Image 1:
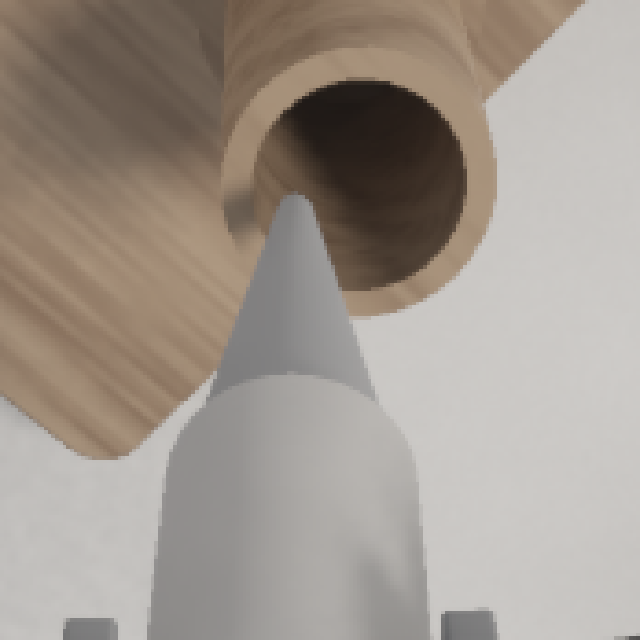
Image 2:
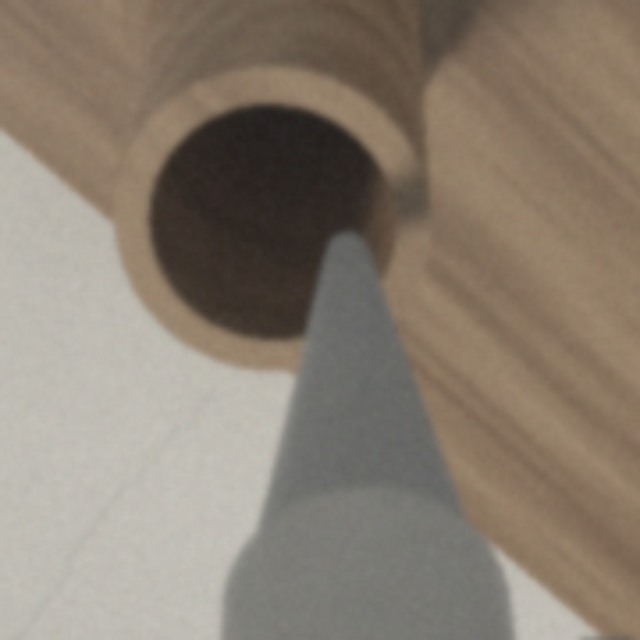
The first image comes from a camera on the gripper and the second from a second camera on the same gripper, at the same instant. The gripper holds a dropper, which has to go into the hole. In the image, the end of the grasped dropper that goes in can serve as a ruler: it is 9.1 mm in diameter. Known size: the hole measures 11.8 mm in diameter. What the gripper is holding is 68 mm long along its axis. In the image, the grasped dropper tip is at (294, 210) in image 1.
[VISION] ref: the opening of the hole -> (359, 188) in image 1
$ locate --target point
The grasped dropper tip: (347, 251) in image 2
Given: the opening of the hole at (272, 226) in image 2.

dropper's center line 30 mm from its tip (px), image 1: (291, 488)
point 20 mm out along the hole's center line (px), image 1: (376, 356)
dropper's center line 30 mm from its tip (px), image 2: (366, 610)
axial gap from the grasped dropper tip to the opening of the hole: 3 mm
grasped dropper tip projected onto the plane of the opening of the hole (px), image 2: (347, 225)
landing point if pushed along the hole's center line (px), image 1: (294, 189)
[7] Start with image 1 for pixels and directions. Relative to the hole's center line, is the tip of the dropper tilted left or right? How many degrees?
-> right, 1°
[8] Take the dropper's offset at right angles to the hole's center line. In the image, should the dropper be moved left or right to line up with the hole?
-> Right
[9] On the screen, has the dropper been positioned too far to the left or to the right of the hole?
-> It has been positioned too far to the left.
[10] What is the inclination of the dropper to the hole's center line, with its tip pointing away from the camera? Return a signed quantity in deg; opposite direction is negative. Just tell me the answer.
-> 1
